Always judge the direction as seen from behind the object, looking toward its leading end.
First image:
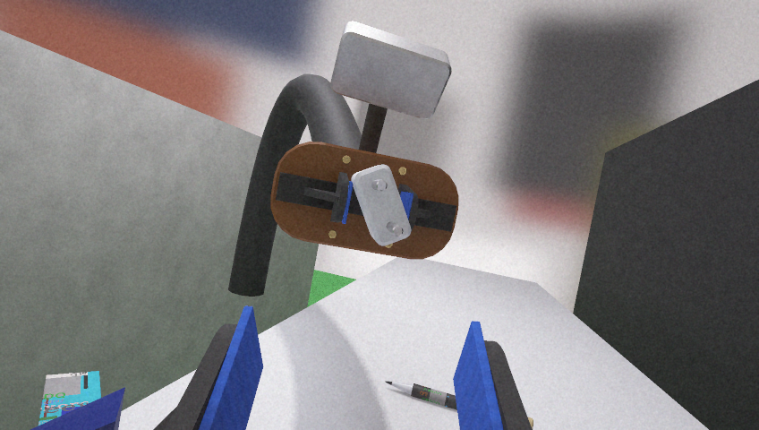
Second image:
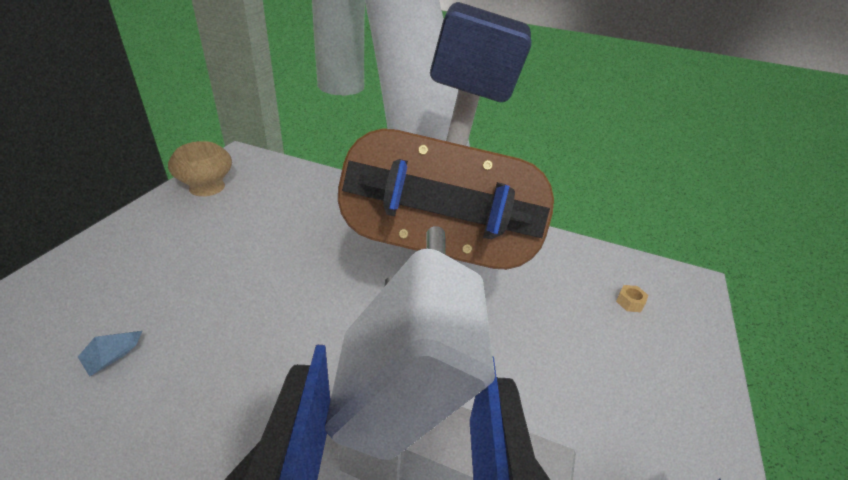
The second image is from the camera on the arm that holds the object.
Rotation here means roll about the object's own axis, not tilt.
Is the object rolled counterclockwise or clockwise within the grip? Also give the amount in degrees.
30.5° clockwise
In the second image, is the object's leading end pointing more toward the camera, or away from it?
away
